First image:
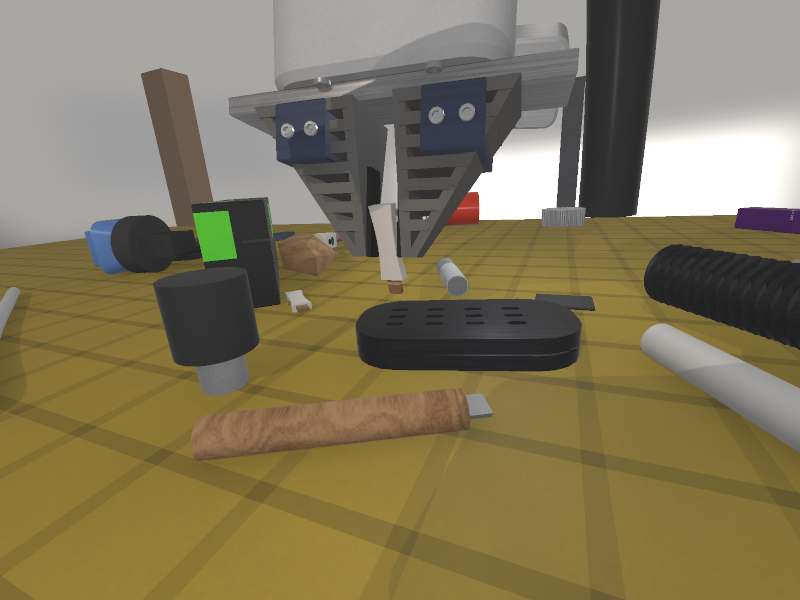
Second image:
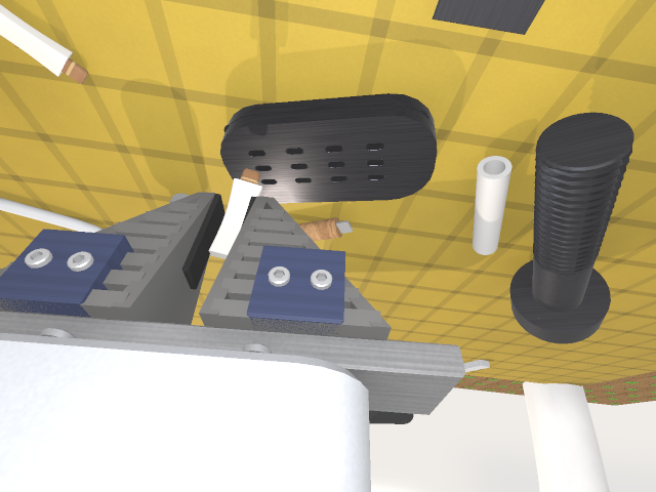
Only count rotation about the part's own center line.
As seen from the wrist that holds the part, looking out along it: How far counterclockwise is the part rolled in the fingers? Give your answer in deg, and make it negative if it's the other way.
-15
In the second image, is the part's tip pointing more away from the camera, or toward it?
Away
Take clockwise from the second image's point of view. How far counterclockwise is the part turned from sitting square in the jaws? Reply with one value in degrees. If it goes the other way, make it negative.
-15
